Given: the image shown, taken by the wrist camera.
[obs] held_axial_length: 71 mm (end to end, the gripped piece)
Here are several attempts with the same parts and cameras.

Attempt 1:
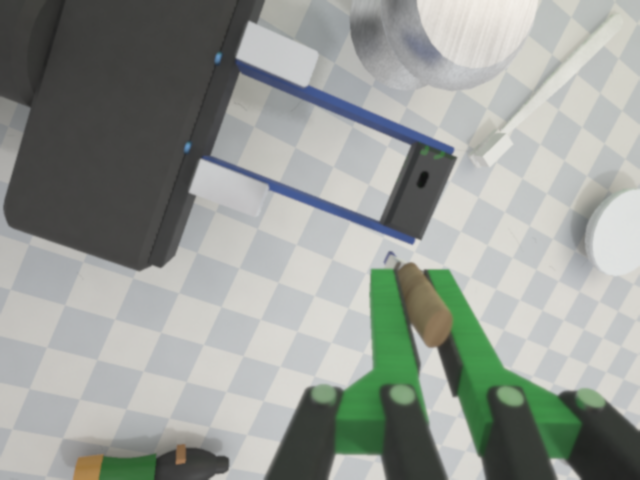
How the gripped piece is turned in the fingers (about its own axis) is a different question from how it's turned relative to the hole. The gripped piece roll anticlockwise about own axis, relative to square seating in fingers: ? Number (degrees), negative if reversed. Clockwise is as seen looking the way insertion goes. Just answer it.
-23
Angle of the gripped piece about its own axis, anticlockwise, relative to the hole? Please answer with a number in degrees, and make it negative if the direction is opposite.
-2
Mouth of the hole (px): (422, 179)
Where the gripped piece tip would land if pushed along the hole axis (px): (388, 257)

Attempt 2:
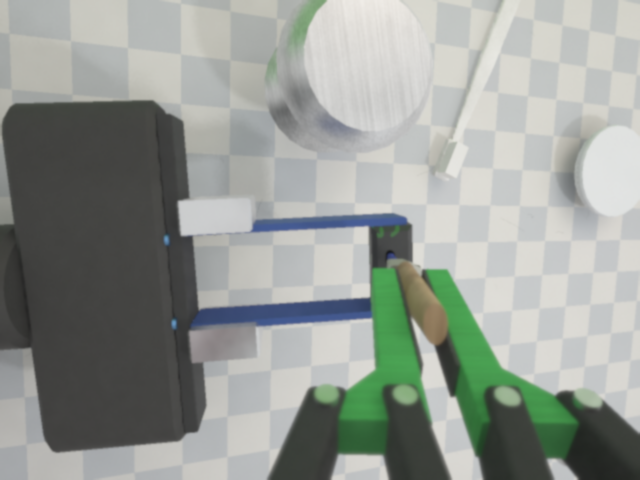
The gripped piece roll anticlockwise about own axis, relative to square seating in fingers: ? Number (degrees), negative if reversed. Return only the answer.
2
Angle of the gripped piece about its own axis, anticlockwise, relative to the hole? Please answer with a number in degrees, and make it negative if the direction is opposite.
0
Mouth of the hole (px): (390, 258)
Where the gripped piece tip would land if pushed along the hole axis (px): (389, 259)

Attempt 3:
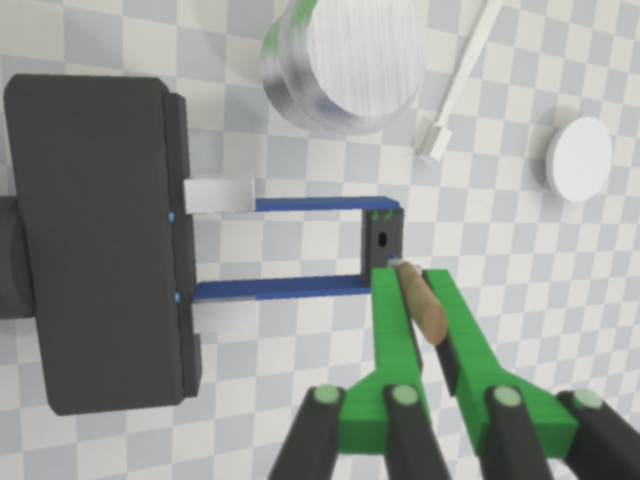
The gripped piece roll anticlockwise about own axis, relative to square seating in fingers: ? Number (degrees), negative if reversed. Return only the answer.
0
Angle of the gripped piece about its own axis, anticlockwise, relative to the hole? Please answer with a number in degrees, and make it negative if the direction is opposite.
0
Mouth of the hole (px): (382, 239)
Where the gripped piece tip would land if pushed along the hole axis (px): (382, 249)

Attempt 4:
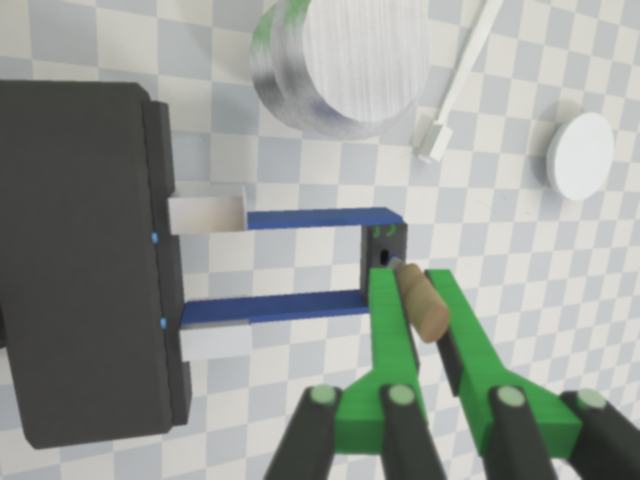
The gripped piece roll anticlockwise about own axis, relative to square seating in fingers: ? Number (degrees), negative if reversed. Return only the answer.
-27
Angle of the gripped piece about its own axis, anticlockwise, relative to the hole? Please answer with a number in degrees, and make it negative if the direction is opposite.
-27
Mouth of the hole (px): (384, 257)
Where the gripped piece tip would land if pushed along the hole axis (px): (388, 257)

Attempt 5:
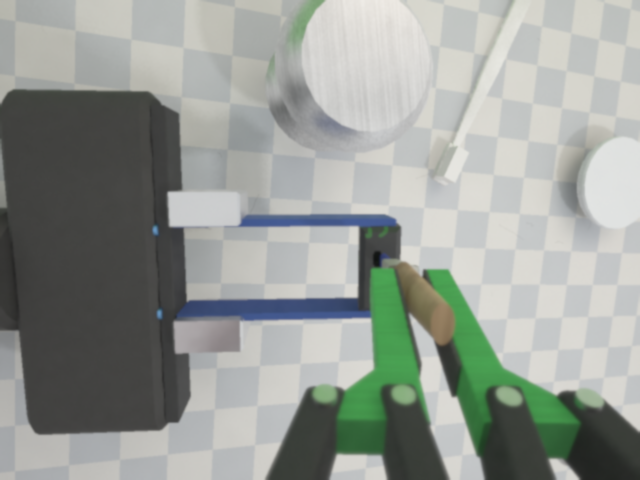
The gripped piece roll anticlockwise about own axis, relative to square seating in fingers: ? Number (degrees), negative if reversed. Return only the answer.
0
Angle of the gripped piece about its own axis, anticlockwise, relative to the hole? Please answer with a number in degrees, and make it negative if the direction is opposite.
0
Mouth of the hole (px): (377, 259)
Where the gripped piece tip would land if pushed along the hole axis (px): (382, 259)

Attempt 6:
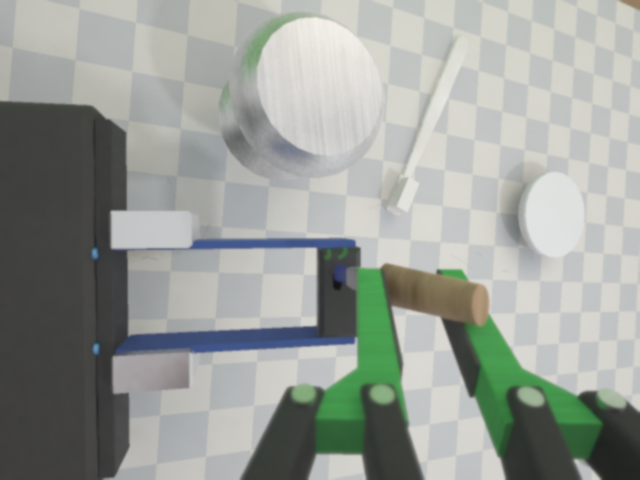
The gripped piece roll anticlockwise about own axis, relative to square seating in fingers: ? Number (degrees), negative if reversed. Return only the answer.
0
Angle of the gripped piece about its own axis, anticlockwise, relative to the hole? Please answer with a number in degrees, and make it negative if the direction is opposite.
0
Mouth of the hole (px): (337, 281)
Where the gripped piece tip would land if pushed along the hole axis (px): (337, 272)

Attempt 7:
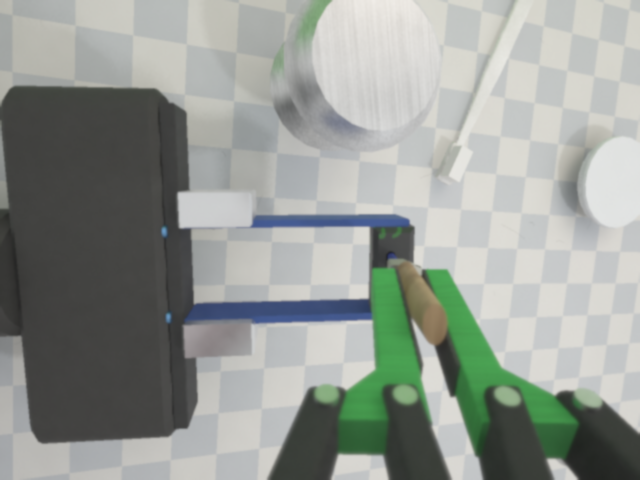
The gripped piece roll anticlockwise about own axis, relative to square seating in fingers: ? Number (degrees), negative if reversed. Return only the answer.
0
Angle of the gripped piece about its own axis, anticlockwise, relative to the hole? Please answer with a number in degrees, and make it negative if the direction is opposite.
0
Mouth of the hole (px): (390, 260)
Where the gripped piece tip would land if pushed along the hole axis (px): (390, 260)

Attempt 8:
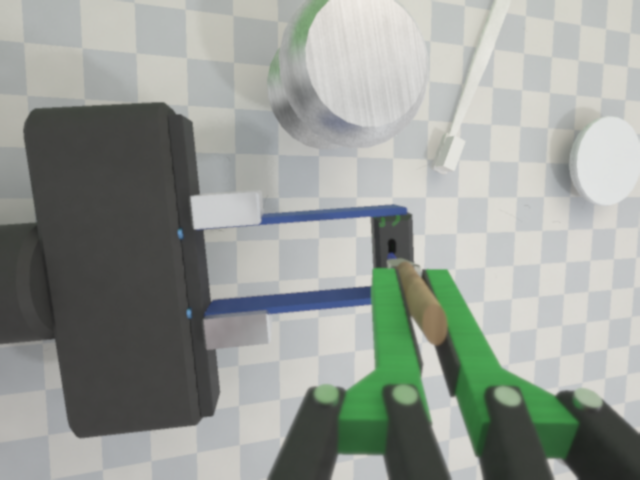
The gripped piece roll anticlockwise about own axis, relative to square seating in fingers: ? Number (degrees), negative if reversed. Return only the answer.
5
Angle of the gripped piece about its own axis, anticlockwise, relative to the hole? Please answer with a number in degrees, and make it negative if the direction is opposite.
1
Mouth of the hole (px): (391, 246)
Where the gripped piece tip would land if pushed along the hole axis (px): (386, 254)
